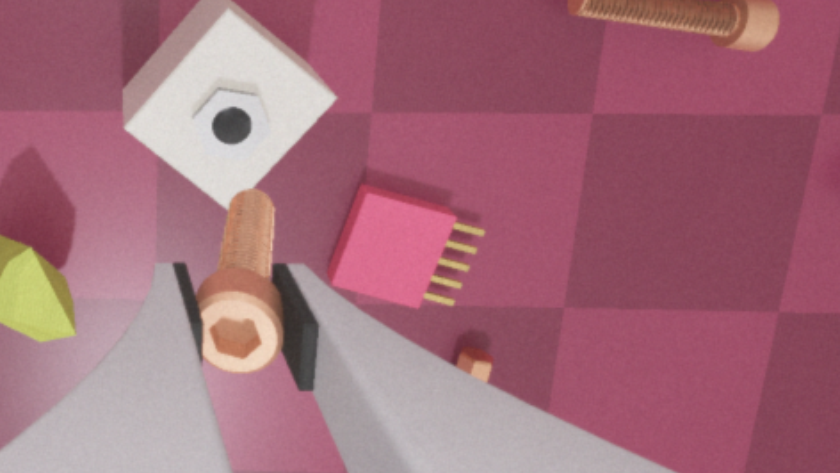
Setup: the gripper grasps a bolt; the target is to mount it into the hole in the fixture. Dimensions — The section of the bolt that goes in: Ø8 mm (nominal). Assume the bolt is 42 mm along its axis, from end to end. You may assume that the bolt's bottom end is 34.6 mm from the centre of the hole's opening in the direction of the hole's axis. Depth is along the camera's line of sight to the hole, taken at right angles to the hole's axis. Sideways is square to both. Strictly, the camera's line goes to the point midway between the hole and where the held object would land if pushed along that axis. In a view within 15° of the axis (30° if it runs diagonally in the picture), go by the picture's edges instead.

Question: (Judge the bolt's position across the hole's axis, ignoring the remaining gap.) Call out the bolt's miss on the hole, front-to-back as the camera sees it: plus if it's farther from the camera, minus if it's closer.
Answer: +3.6 mm
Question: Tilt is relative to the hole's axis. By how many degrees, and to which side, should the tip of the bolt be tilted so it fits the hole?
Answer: 10.7° to the left
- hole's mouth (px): (231, 125)
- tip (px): (251, 208)
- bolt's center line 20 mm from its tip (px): (245, 260)
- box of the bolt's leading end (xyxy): [229, 188, 274, 228]
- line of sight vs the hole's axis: 19.3°
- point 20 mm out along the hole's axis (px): (244, 158)
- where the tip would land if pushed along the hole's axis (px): (228, 144)
